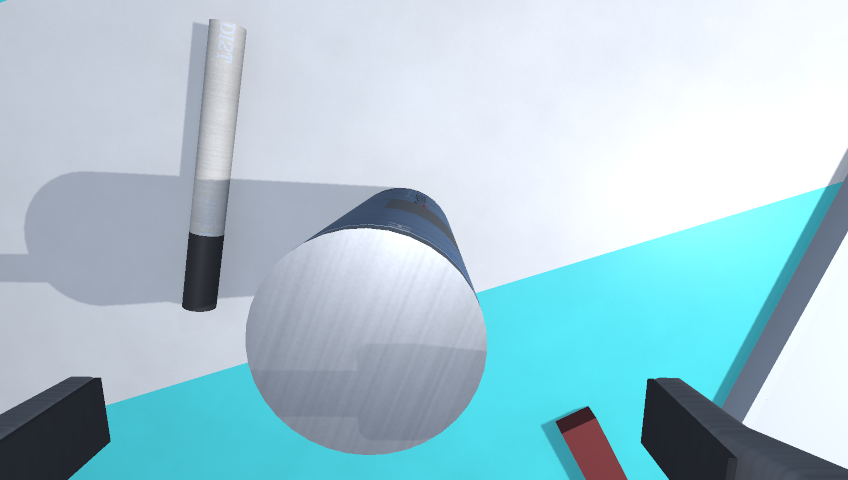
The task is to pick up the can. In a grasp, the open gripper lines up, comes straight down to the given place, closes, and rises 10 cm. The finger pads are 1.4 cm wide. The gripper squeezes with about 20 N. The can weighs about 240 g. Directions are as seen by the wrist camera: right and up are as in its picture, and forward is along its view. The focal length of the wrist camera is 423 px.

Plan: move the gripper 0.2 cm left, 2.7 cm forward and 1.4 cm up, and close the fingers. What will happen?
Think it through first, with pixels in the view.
Open fingertips: (175, 316) and (581, 316)
Their height above the table: 11.5 cm
Way in: clear.
The fingers overlap it by 1.9 cm from their tips.
Width at the pads: 5.2 cm
Once gripped, the pads press on it head-on.
Weight: about 240 g
Center of mass: (390, 270), 0.1 cm horizontally from the middle of where it's gripped
The pads can hold that.
Answer: It's held firmly, and lifts cleanly.
